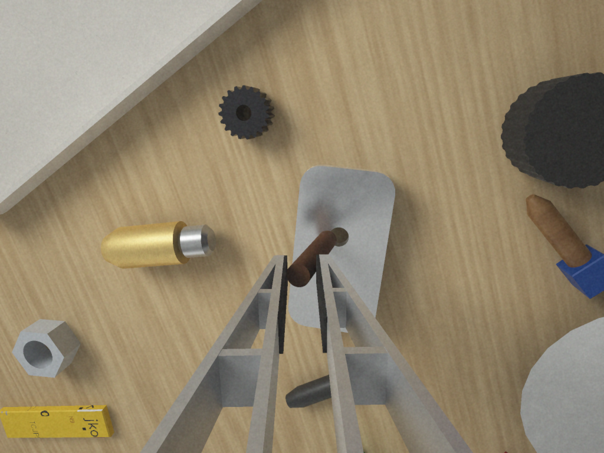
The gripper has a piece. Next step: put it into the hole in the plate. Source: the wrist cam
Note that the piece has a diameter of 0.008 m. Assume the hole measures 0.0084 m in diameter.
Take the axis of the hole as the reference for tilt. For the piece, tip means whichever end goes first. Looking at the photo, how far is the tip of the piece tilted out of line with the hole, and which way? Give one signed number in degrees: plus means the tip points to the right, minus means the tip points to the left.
8°
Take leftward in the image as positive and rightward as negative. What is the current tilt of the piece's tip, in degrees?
-8°
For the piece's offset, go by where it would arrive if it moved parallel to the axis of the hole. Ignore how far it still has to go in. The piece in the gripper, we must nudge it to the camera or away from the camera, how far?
To the camera, 2 mm.
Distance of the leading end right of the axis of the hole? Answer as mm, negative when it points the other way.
-4
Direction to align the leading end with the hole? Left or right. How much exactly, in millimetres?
right, 4 mm
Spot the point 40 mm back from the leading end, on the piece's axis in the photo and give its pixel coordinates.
(301, 270)
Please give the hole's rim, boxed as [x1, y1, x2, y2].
[328, 227, 348, 246]
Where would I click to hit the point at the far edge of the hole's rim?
(336, 246)
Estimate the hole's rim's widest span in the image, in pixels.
20 px
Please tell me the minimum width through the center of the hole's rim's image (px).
19 px
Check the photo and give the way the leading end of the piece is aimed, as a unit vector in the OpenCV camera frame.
[0.27, -0.23, 0.94]
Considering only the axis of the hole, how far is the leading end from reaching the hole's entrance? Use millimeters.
1 mm
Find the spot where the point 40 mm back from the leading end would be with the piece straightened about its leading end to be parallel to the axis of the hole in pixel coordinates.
(318, 274)
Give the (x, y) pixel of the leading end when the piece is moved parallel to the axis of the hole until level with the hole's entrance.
(327, 239)
